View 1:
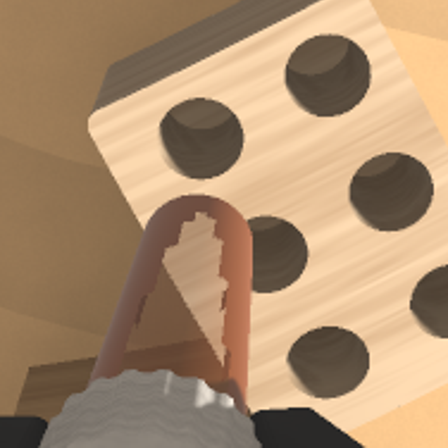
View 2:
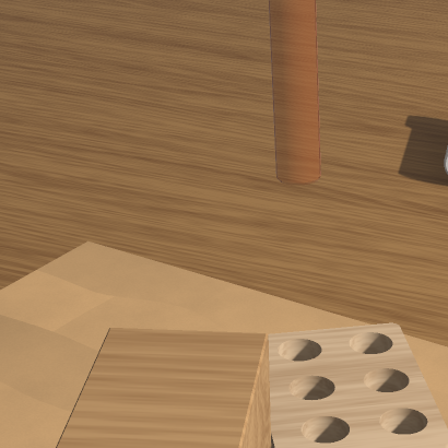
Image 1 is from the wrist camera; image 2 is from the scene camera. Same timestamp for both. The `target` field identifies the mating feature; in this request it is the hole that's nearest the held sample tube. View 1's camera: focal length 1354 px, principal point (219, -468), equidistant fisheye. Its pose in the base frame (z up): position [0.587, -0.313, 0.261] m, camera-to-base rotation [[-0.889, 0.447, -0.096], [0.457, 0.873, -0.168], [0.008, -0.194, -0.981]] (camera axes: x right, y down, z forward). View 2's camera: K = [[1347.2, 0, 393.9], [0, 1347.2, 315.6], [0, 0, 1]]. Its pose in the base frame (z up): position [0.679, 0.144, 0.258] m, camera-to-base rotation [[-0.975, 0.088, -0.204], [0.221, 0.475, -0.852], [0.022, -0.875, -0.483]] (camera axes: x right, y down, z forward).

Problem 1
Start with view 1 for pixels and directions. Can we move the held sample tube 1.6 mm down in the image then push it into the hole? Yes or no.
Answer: No. Tilt the held sample tube's tail end 2° right and 3° down in the image, pivoting on its leading end. Then make that move, and guide it straight in.
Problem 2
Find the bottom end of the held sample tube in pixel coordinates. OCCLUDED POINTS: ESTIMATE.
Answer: (197, 243)
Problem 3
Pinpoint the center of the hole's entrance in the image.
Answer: (200, 139)
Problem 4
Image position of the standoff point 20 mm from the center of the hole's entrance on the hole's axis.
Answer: (199, 168)
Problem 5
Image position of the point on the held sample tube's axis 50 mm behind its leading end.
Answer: (171, 374)
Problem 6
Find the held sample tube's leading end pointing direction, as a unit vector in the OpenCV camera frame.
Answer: [0.03, 0.25, 0.97]
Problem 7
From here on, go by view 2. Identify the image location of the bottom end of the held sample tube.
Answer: (298, 178)
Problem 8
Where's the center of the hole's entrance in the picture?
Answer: (299, 349)
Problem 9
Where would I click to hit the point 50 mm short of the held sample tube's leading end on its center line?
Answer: (293, 26)
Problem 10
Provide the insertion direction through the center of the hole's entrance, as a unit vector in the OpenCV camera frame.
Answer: [-0.02, 0.88, 0.48]
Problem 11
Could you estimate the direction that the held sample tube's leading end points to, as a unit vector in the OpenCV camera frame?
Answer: [0.00, 0.91, 0.42]
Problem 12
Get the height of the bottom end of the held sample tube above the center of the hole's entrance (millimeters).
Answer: 64.0 mm
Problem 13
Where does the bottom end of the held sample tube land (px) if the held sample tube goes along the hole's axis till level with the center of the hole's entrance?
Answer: (301, 347)
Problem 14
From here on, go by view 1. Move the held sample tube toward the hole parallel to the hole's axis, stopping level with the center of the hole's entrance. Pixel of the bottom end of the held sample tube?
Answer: (200, 130)
